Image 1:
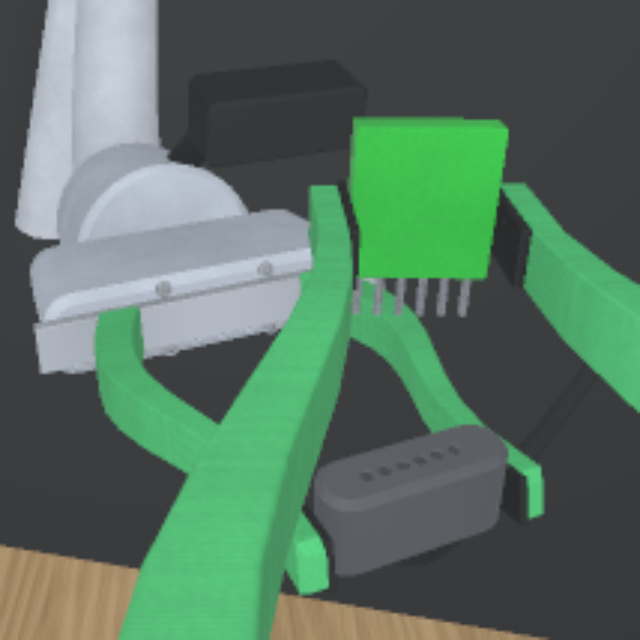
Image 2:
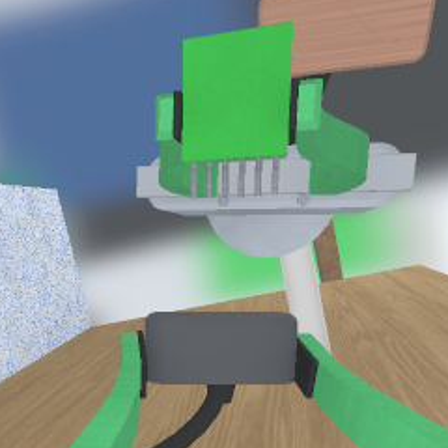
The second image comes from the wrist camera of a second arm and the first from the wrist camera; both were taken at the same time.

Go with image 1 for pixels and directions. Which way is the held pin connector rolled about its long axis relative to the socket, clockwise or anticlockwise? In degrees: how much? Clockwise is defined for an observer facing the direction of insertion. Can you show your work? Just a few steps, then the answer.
Across its leading end, its midline runs from (352, 312) to (464, 313)
Matched to the socket, that would run from (358, 323) to (456, 303)
So it's rolled about 21° clockwise
So: 21° clockwise
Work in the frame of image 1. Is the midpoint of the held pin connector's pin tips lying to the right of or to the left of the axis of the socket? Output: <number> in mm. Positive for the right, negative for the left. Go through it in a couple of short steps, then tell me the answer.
Leading end at (408, 313), socket at (411, 462)
Gap along the axis ≈ 27.1 mm
Pushed straight in, it lands at (396, 441)
Its miss has a component of 16.7 px to the left
Scale that way ≈ 5.89 px/mm
Offset = 16.7 / 5.89 = 2.8 mm
So: -2.8
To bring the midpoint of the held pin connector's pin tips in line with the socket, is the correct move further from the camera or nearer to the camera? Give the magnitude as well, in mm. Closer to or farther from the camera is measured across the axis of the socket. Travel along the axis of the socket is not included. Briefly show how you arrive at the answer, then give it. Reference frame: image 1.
Image 1: leading end at (408, 313), socket at (411, 462)
Image 2: leading end at (232, 196), socket at (223, 313)
Let g be the gap along the axis, d the offset away from image 1's camera, and s the offset to the right in image 1
s ≈ -2.8 mm
In image 1 it looks 22.8 mm out along the axis: 0.73 g + 0.69 d + 0.01 s = 22.8
In image 2 it looks 26.0 mm out along the axis: 0.99 g - 0.14 d + 0.06 s = 26.0
Solving: g = 27.1 mm, d = 4.5 mm
So: 4.5 mm nearer
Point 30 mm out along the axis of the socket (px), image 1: (426, 315)
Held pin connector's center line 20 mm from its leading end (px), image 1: (420, 203)
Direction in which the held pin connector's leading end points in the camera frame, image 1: [0.00, 0.92, 0.38]
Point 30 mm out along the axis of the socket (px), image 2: (228, 186)
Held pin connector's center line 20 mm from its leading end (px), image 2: (235, 101)
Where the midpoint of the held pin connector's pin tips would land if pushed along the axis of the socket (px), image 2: (227, 317)
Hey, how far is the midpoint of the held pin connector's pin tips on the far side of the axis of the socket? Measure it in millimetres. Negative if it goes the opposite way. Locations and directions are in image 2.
-5.1
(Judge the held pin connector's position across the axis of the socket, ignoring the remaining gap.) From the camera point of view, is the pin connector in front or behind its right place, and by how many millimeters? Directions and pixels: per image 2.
In front, 5.1 mm
